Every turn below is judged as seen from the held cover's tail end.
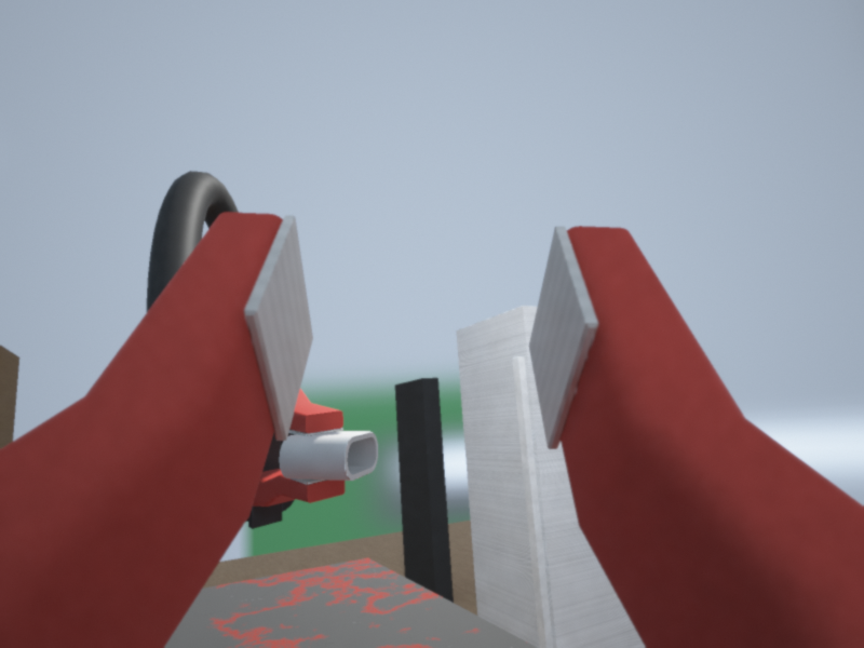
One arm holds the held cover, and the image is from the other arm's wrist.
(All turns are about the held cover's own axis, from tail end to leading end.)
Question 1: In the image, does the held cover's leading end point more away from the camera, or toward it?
toward
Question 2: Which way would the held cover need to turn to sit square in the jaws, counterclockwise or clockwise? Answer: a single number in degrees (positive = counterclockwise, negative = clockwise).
-4
